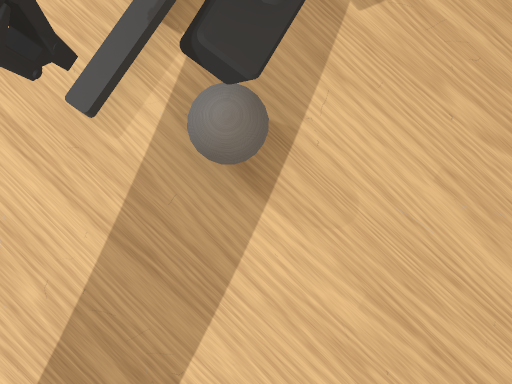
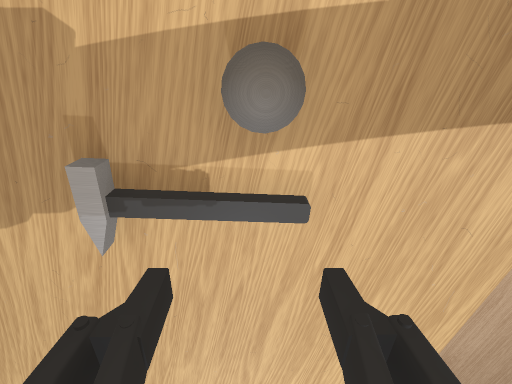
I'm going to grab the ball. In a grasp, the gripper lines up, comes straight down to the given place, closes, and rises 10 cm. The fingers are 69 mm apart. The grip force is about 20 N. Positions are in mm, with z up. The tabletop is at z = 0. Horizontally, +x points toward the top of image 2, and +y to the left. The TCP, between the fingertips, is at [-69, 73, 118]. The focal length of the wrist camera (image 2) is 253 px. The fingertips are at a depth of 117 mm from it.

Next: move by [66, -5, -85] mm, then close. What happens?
It's held firmly, and lifts cleanly.

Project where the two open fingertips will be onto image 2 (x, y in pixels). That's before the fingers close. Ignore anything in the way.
[200, 107] and [306, 109]

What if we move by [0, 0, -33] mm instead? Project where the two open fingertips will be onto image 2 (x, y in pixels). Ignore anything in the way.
[186, 239] and [305, 240]

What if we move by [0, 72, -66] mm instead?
[92, 212] and [194, 213]

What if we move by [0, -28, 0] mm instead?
[231, 282] and [379, 282]

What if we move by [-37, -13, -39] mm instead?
[214, 280] and [318, 280]
